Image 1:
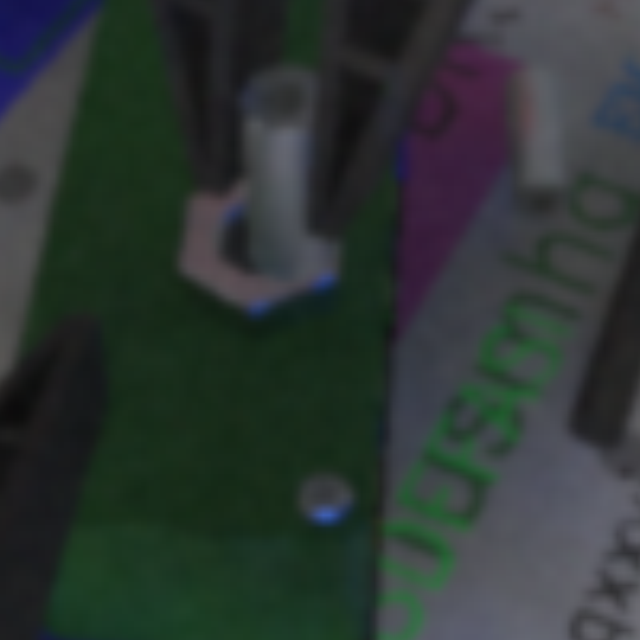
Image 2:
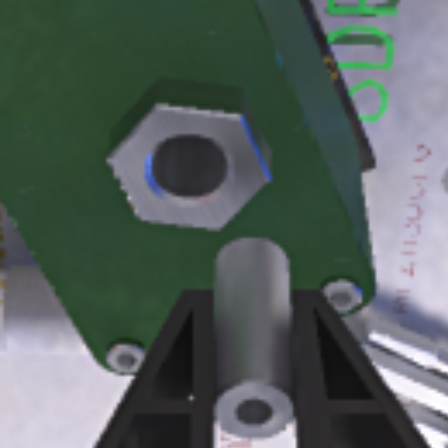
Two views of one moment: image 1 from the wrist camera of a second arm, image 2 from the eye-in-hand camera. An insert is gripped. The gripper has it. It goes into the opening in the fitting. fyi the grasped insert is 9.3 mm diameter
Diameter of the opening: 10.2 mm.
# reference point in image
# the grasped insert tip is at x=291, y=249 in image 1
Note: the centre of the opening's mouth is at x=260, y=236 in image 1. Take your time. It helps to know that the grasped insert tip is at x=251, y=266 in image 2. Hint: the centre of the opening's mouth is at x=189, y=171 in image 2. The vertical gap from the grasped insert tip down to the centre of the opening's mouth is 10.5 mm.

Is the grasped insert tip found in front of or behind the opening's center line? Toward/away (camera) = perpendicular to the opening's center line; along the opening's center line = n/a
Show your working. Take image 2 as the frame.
Image 2: leading end at x=251, y=266, opening at x=189, y=171
Image 1: leading end at x=291, y=249, opening at x=260, y=236
Let g be the gap along the axis, d the offset away from image 2's camera, and s the offset to the right in image 2
s ≈ 8.0 mm
In image 2 it looks 11.7 mm out along the axis: 0.59 g + 0.81 d - 0.03 s = 11.7
In image 1 it looks -1.7 mm out along the axis: 0.61 g - 0.69 d - 0.39 s = -1.7
Solving: g = 10.4 mm, d = 7.2 mm
So: Behind
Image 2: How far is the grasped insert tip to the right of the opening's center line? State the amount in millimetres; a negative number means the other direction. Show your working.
Leading end at x=251, y=266, opening at x=189, y=171
Gap along the axis ≈ 10.5 mm
Pushed straight in, it lands at x=250, y=214
Its miss has a component of 60.8 px to the right
Scale that way ≈ 7.61 px/mm
Offset = 60.8 / 7.61 = 8.0 mm
So: 8.0
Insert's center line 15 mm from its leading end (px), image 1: x=288, y=163
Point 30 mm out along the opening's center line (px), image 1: x=253, y=65
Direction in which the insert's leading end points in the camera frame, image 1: [-0.06, 0.69, 0.72]
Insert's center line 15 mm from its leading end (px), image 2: x=252, y=349
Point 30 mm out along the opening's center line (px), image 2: x=183, y=329
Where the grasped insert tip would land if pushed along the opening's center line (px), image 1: x=293, y=303
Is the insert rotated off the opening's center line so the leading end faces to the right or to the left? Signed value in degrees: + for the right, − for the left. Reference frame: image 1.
0
